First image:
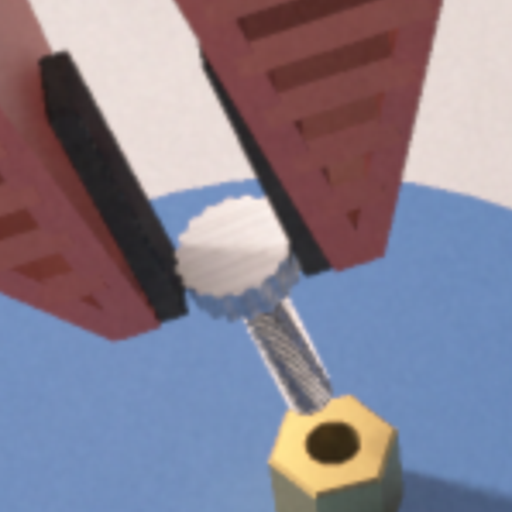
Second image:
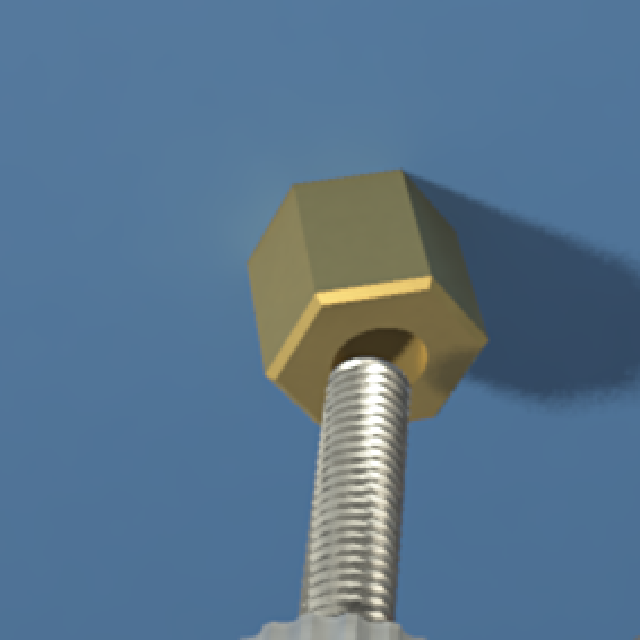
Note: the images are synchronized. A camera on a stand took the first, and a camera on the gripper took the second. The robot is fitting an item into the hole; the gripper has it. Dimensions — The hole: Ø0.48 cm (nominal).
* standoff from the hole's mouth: 4 mm
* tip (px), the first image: (311, 397)
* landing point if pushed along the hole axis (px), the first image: (314, 425)
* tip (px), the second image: (369, 386)
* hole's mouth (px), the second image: (379, 363)
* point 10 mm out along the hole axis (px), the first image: (323, 363)
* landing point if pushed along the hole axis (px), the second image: (357, 333)

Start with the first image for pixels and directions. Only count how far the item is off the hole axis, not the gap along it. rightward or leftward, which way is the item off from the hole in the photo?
leftward
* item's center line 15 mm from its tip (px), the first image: (252, 284)

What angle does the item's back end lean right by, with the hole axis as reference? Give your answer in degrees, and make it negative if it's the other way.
-13.1

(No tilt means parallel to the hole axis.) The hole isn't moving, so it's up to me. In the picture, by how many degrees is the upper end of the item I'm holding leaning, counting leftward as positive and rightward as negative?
13.1°
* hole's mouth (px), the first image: (332, 443)

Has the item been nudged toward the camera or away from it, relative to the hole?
Away from it

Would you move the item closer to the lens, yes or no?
Yes
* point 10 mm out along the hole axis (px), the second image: (416, 520)

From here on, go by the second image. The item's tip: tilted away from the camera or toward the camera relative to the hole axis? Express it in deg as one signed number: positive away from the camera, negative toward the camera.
2.5

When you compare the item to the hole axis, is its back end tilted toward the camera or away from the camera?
toward
